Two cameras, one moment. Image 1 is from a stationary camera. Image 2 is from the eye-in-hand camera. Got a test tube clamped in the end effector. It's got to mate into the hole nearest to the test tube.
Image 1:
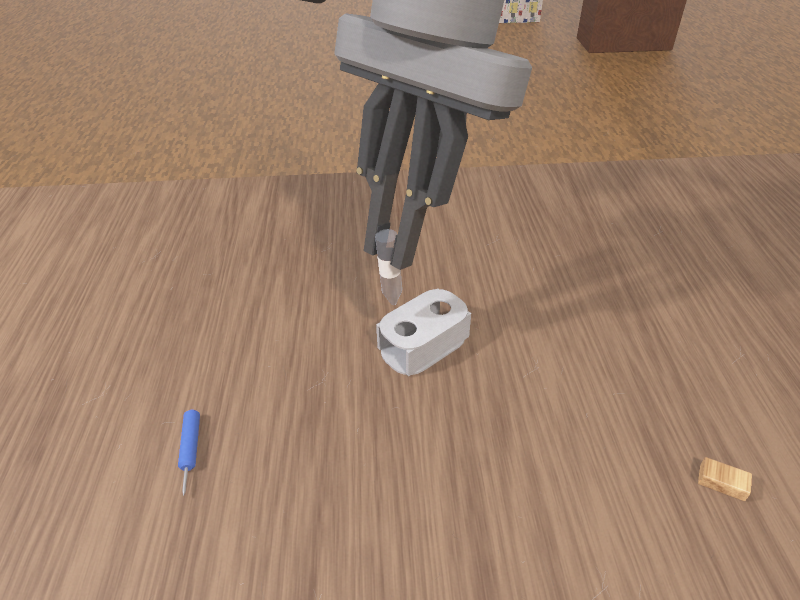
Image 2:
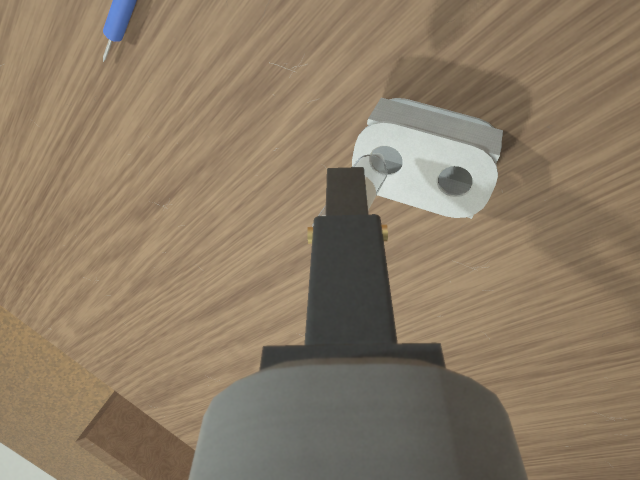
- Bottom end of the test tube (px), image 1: (393, 303)
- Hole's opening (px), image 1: (405, 327)
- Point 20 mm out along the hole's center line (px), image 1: (405, 308)
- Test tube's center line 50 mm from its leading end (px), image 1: (387, 250)
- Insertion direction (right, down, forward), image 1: [0.01, 0.74, 0.67]
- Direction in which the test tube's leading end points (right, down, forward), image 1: [0.06, 0.74, 0.67]
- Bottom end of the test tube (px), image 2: (379, 156)
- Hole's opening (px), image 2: (386, 161)
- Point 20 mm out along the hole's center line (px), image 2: (376, 182)
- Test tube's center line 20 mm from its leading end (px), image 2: (366, 177)
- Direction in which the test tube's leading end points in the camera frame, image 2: [0.37, -0.57, 0.74]
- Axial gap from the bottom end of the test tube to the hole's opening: 17.4 mm
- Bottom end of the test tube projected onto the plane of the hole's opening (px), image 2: (388, 139)
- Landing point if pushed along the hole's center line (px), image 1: (393, 320)

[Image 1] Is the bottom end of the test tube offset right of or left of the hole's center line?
Left

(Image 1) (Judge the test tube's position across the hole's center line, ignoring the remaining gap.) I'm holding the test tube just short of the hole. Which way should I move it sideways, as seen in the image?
Right.

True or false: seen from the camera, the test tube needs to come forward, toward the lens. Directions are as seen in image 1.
True

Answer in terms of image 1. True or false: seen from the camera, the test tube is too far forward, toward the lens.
False

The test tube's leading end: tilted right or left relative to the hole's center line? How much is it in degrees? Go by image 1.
Right, 3°
